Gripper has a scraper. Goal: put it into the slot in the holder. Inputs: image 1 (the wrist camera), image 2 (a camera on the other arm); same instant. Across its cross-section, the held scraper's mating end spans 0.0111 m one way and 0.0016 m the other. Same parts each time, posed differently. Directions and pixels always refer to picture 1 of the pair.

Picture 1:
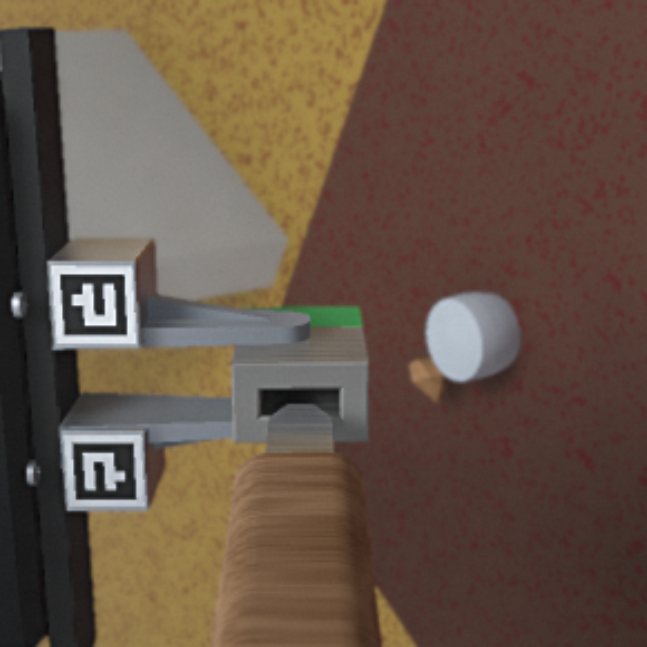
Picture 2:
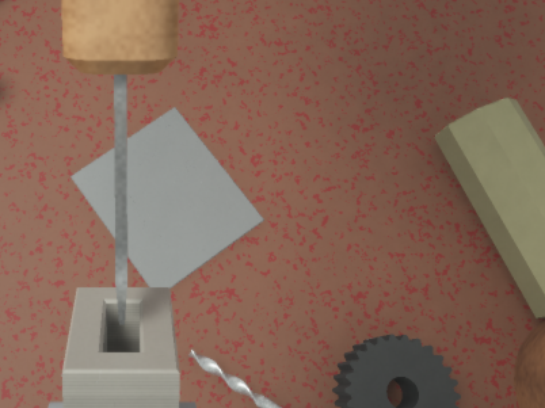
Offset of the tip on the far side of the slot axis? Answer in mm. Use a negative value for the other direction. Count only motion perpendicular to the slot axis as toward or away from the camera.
0.0
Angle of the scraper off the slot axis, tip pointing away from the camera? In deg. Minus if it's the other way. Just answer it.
0
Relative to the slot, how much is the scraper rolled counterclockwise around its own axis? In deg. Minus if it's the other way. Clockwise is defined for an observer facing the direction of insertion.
0
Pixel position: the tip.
[300, 405]
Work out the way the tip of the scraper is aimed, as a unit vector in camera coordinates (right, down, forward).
[-0.03, -0.29, 0.96]
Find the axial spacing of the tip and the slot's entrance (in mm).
1.1 mm

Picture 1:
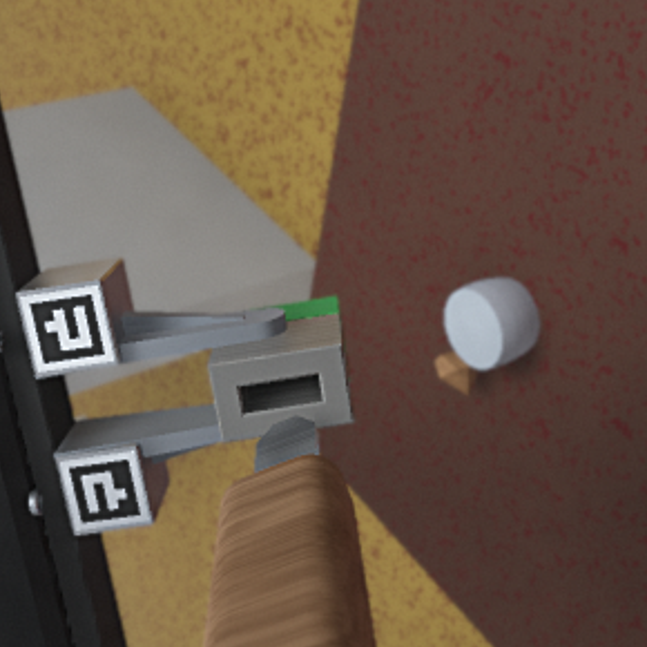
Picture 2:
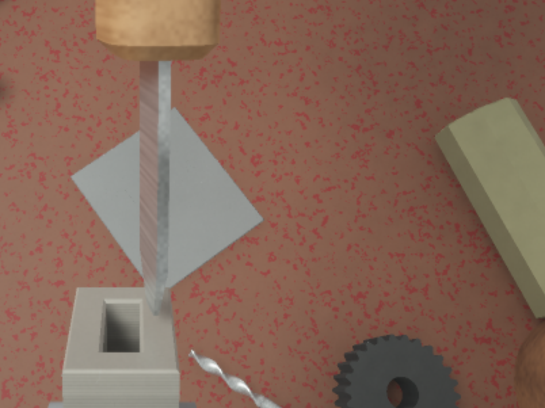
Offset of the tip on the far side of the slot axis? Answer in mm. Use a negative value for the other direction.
4.4
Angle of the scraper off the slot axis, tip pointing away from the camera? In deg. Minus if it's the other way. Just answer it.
0
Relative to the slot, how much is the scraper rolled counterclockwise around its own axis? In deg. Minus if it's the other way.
12
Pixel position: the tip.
[286, 421]
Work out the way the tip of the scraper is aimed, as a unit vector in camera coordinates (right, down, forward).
[-0.05, -0.26, 0.96]
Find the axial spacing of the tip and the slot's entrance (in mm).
2.4 mm

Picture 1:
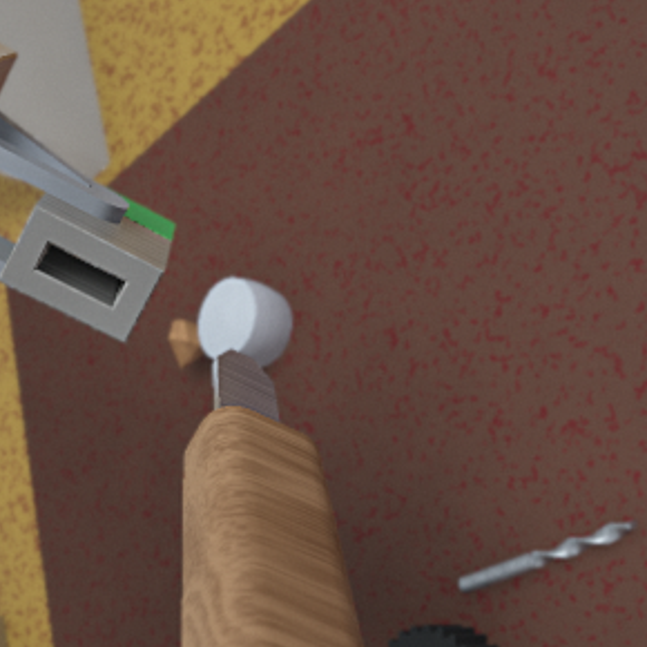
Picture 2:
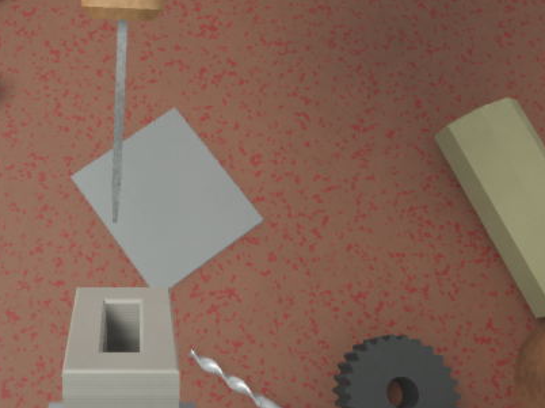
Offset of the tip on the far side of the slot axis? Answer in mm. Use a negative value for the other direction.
6.9
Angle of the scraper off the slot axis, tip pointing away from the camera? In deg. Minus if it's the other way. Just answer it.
-3
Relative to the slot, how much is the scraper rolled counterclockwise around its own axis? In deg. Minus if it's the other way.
1
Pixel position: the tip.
[241, 355]
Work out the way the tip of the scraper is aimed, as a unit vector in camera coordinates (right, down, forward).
[-0.12, -0.38, 0.92]
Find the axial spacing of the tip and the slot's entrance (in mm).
4.8 mm

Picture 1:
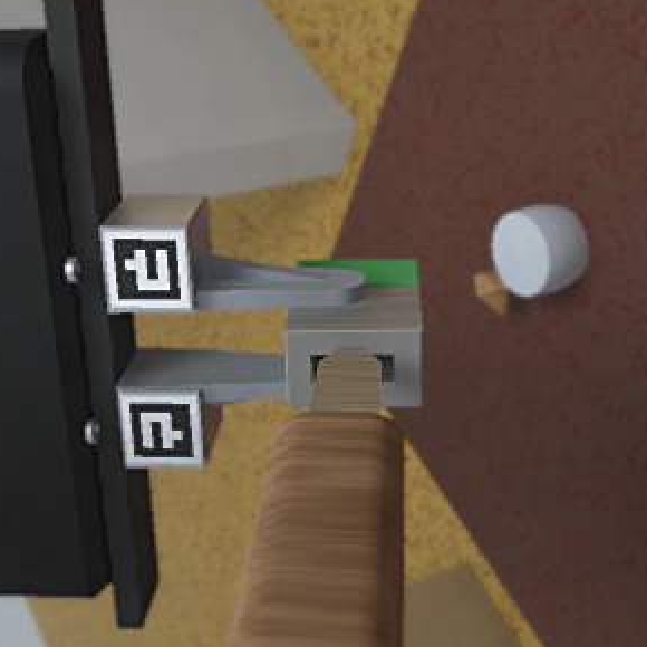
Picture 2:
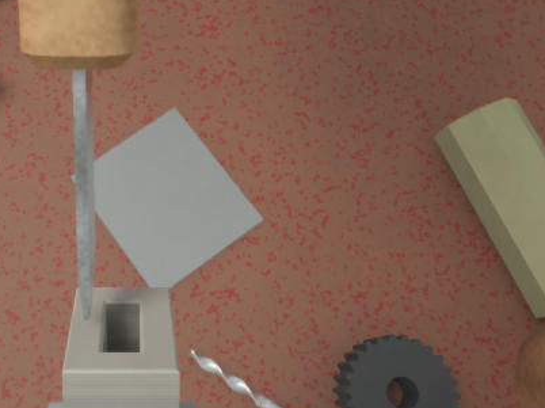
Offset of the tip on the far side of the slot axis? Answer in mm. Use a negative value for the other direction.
-5.1
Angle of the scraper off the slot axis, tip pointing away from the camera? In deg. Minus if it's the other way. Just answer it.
0
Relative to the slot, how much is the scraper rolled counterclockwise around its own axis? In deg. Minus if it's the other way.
-1
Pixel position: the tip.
[352, 349]
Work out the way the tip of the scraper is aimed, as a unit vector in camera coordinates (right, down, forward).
[0.06, -0.39, 0.92]
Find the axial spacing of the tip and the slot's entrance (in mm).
2.0 mm

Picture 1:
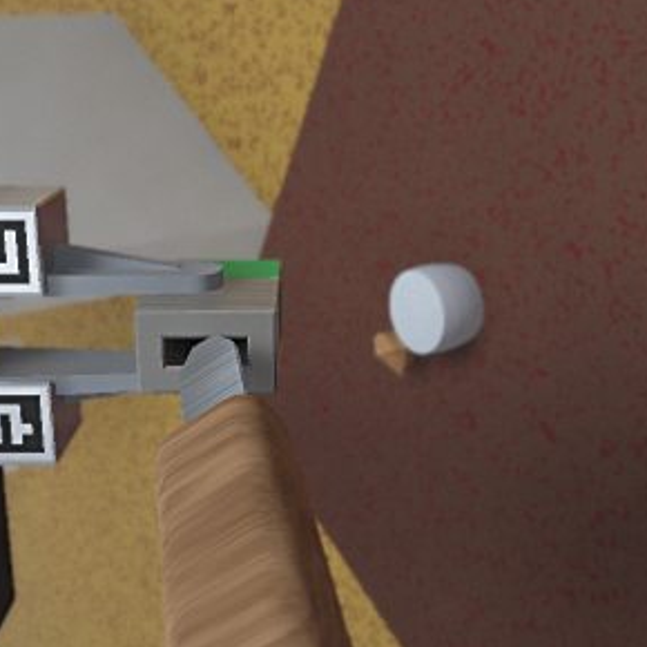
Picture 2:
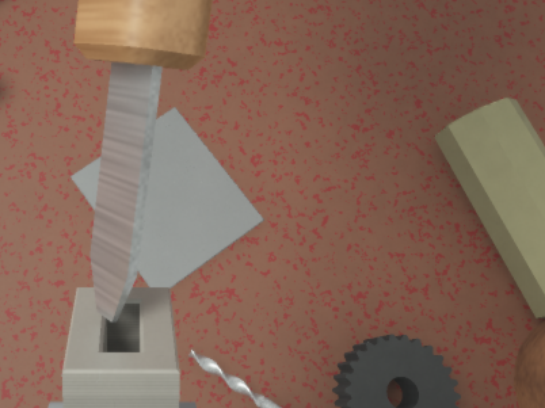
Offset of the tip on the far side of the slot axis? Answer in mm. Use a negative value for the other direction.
-2.2
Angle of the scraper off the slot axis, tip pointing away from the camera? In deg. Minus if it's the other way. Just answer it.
-4
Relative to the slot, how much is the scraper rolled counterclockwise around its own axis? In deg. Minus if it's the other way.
31
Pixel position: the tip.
[204, 342]
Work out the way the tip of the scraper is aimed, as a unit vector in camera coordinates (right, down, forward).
[-0.18, -0.40, 0.90]
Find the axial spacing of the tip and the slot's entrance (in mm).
1.2 mm

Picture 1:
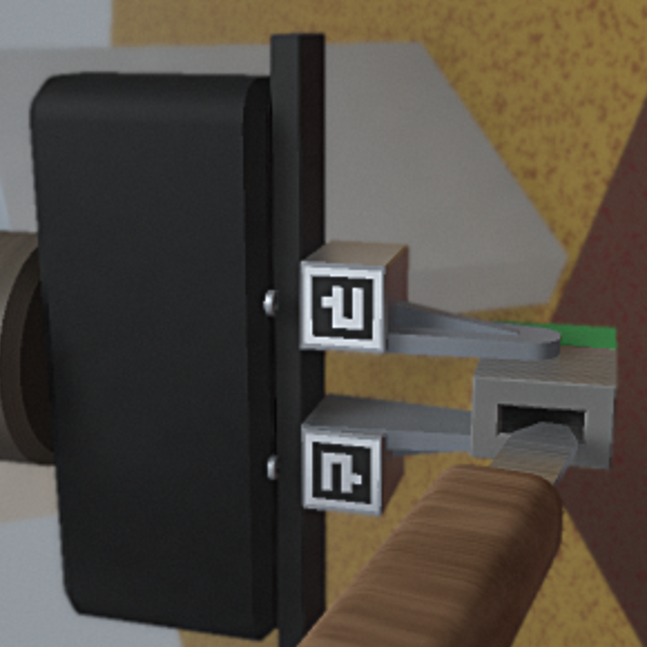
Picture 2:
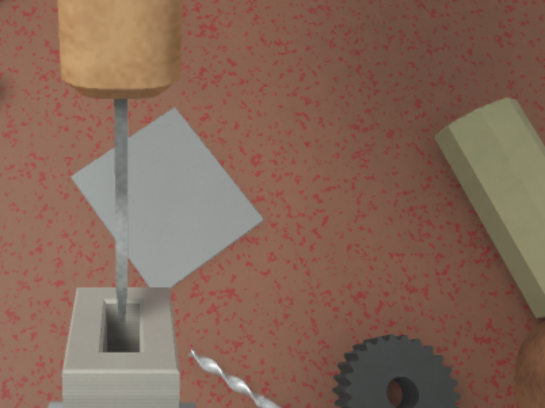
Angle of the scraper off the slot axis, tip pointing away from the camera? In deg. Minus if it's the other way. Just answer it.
-1
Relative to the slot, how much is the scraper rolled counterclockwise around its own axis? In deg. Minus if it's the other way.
0
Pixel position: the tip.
[555, 425]
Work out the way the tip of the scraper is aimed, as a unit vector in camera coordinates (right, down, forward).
[0.39, -0.26, 0.89]
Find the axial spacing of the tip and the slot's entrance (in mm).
0.5 mm
